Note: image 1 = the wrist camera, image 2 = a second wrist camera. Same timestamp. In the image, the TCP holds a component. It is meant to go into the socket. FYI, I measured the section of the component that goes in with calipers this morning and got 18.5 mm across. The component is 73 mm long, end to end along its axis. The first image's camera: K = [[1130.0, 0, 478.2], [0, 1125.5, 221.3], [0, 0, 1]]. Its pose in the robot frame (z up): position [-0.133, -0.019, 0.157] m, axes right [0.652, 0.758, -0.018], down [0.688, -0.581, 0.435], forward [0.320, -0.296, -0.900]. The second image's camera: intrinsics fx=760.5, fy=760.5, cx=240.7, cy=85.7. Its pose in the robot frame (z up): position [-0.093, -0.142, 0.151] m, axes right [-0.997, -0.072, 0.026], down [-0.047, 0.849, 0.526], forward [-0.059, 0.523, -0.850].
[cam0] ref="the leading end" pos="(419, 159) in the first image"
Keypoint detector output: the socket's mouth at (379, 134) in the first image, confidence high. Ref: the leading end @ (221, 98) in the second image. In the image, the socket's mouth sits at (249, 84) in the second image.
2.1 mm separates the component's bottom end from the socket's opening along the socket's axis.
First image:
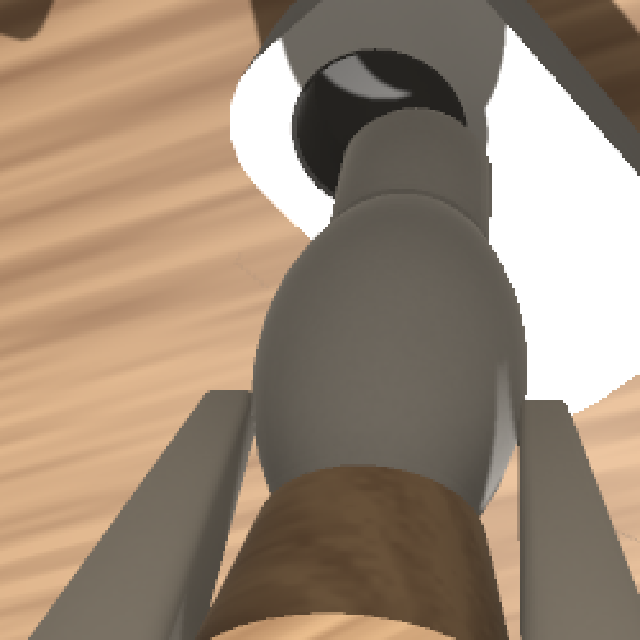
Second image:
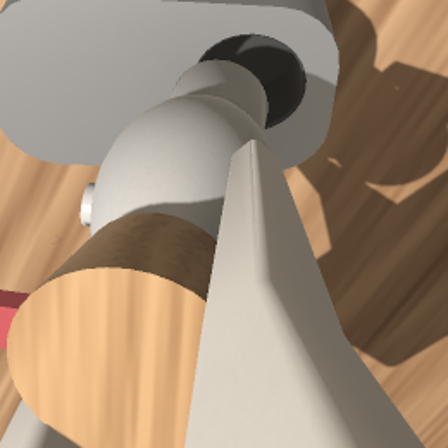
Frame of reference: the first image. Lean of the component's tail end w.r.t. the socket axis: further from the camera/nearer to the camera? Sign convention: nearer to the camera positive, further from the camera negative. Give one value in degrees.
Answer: -12

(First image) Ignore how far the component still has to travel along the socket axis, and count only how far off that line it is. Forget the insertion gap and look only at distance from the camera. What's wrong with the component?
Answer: Too far from the camera.

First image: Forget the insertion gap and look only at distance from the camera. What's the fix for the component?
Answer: Move it toward the camera.

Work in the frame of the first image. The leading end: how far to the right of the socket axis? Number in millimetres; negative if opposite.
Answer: 5.5

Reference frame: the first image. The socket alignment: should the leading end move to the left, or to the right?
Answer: left

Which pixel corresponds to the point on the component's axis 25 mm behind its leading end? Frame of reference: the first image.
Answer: (402, 291)

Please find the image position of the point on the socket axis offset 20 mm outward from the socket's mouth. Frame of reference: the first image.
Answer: (361, 200)

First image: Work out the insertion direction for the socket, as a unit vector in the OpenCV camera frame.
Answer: [0.02, -0.44, 0.90]

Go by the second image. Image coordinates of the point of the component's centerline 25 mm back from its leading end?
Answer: (200, 159)

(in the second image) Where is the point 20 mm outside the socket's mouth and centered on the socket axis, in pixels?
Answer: (253, 145)

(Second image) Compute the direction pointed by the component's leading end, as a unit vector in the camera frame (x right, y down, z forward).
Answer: [0.12, -0.38, 0.92]

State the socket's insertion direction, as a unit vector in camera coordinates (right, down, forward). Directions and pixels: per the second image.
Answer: [-0.03, -0.53, 0.85]

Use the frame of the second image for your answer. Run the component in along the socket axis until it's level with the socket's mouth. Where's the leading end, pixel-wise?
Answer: (221, 92)

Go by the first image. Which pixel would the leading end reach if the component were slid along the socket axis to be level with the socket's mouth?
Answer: (420, 153)

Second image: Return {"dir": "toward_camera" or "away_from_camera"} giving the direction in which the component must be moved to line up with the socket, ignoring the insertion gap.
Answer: {"dir": "toward_camera"}

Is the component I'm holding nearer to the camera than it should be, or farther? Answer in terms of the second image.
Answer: It's farther than it should be.
